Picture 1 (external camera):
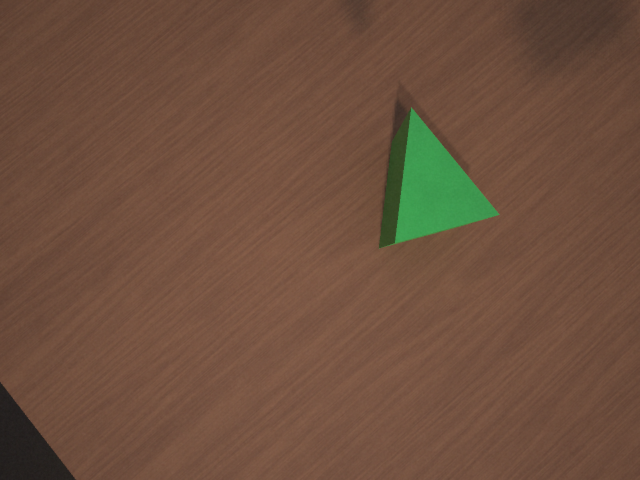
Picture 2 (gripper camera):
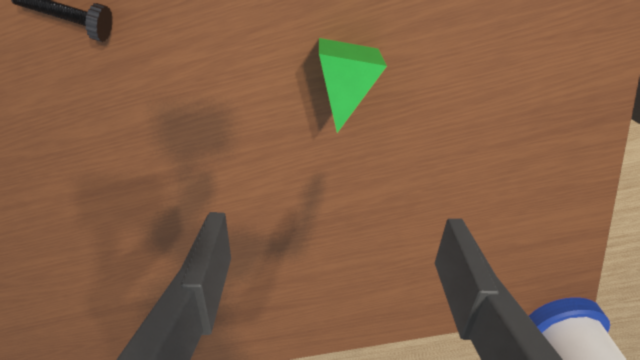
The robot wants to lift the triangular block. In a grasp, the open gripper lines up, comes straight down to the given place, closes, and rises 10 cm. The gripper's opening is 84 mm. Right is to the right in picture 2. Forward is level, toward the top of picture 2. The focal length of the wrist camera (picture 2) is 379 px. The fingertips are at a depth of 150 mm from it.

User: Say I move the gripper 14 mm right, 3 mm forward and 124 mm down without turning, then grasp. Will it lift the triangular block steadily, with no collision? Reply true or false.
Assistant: false

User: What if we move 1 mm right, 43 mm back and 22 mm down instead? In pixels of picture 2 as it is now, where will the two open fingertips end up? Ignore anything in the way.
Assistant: (251, 270) and (416, 274)

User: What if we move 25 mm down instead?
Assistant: (239, 198) and (425, 203)

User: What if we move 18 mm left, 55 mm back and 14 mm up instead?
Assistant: (198, 349) and (386, 353)

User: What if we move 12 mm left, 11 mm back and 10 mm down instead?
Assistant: (208, 240) and (401, 244)

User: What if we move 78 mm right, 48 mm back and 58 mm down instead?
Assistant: (390, 229) and (529, 233)

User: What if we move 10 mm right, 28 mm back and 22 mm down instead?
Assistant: (265, 249) and (437, 253)

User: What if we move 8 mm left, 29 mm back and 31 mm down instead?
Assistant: (233, 237) and (398, 241)

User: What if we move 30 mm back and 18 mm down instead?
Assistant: (244, 258) and (419, 262)
